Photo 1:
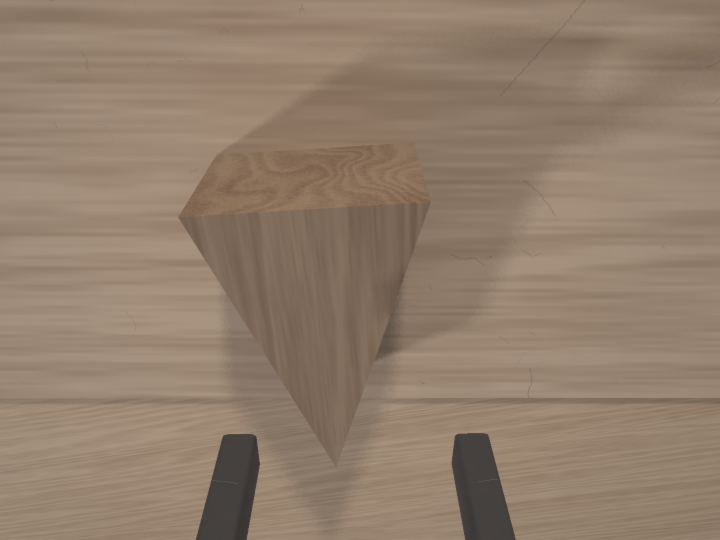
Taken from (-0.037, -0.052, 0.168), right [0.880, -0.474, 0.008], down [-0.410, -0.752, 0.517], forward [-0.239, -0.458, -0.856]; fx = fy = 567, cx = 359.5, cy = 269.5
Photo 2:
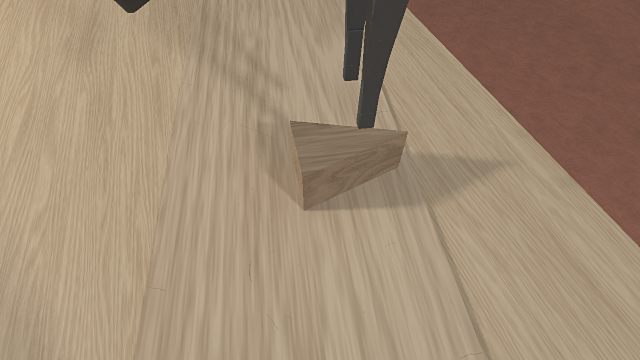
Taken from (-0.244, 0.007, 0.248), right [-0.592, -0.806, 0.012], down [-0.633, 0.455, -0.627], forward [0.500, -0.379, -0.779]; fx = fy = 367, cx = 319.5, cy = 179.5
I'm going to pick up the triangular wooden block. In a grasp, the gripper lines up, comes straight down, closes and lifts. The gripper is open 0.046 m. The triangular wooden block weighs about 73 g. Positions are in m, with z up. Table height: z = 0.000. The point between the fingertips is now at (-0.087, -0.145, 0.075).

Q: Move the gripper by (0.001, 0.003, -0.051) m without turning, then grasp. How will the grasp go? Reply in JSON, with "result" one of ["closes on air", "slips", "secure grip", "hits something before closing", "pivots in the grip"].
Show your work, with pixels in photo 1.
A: Open fingertips: (278, 312) and (426, 312)
Their height above the table: 0.024 m
Way in: a finger hits the triangular wooden block at (265, 339).
Answer: {"result": "hits something before closing"}

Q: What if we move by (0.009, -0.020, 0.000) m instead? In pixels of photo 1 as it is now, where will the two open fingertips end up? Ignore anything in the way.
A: (332, 486) and (516, 485)

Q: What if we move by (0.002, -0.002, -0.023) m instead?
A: (279, 384) and (448, 384)

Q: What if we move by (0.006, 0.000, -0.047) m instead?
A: (298, 320) and (448, 320)
